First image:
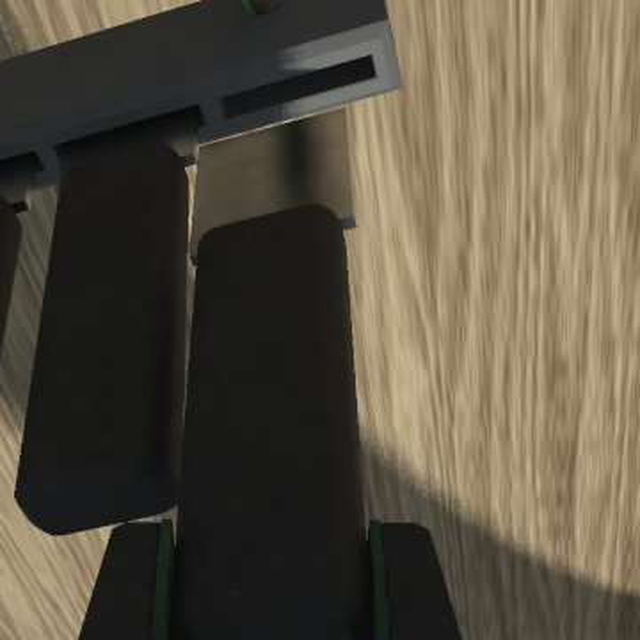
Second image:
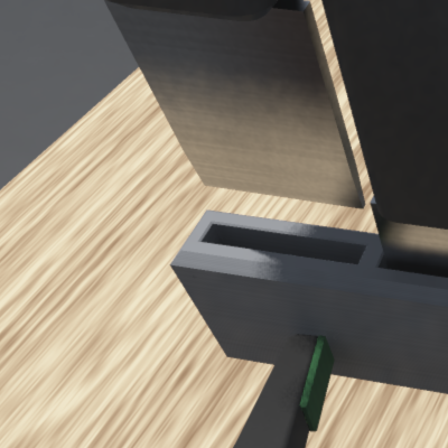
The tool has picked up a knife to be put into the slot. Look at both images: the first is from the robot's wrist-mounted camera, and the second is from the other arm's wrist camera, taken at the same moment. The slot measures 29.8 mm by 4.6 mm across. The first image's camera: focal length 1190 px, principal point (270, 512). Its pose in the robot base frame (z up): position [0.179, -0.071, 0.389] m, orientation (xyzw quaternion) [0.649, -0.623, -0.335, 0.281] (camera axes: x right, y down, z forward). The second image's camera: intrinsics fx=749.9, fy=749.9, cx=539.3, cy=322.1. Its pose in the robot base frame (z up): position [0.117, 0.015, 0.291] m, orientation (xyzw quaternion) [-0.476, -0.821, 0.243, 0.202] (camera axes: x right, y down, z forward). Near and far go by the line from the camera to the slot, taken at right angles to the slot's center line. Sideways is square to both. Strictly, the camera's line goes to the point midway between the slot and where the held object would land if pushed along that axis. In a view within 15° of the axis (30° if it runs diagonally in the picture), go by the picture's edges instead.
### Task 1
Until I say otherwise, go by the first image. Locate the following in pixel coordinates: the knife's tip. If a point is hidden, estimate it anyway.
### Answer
(272, 129)
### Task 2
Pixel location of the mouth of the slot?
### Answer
(296, 88)
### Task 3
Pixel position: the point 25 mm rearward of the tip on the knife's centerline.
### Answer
(272, 206)
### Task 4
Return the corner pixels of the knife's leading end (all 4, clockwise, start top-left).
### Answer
(199, 146), (345, 106), (347, 112), (201, 151)
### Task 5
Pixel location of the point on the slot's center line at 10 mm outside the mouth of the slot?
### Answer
(298, 117)
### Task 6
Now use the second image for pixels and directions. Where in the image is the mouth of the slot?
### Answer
(282, 242)
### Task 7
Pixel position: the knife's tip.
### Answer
(284, 194)
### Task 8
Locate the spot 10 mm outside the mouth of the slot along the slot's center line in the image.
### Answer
(265, 201)
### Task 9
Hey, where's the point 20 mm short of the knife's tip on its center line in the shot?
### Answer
(243, 93)
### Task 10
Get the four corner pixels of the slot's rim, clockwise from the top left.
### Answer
(212, 222), (366, 244), (357, 263), (200, 240)
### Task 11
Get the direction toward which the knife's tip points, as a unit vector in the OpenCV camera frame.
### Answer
[0.01, 0.57, 0.82]
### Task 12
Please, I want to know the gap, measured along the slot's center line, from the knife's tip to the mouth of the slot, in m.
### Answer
0.013
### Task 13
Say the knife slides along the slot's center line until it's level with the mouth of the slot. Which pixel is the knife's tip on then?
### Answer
(306, 250)
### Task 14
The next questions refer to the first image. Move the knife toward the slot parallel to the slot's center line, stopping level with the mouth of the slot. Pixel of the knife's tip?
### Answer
(270, 91)
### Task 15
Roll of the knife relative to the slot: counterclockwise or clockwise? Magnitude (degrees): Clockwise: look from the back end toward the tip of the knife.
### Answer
0°
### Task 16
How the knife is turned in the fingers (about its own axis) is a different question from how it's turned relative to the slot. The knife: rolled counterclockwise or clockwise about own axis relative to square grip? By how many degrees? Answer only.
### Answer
16° counterclockwise
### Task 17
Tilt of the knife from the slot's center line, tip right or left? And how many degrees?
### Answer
2° right
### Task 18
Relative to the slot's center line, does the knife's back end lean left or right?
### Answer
left
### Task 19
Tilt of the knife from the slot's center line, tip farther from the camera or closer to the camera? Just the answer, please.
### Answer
farther
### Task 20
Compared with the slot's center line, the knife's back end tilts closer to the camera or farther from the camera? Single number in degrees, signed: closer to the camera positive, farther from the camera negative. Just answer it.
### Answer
2
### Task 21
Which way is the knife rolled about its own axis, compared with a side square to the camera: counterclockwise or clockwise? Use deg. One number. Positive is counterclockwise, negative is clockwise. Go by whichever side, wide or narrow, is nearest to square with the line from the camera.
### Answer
16
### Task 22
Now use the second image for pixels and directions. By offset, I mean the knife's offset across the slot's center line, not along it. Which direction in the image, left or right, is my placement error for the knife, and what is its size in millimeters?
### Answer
Right, 3 mm
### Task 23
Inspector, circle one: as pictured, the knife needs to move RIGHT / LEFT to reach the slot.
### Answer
Left
